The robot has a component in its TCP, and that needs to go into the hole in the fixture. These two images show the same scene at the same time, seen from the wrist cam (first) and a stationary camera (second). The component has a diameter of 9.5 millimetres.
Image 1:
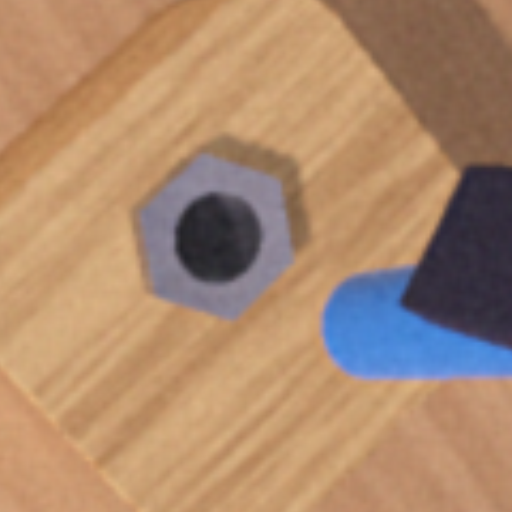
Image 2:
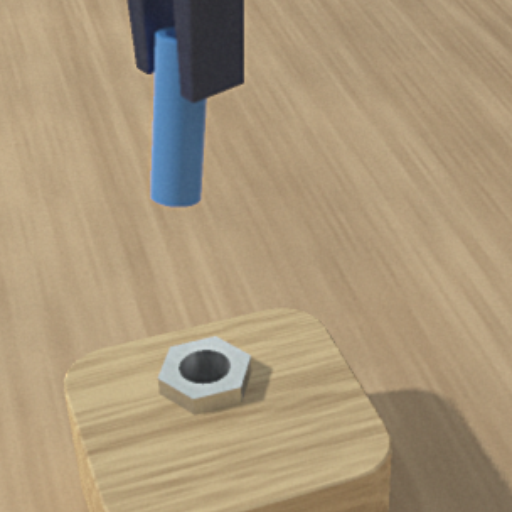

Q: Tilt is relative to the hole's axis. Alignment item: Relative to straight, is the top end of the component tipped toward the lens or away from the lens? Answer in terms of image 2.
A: The top end is tipped 9° away from the lens.

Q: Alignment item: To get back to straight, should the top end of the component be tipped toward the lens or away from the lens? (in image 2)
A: The top end should be tipped 9° toward the lens.

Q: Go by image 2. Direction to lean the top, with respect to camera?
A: Toward the camera.

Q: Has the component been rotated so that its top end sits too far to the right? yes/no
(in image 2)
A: yes

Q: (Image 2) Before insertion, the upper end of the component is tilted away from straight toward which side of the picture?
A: Right

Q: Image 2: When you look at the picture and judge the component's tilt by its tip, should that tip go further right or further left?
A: The tip should go further right.

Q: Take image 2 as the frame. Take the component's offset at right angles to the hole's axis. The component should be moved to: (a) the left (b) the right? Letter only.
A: b

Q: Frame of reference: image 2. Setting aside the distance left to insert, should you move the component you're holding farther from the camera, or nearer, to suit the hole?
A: Farther

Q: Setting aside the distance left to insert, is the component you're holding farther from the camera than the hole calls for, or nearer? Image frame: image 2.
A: Nearer

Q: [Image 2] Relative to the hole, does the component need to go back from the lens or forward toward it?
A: Back from the lens, 2.1 mm.
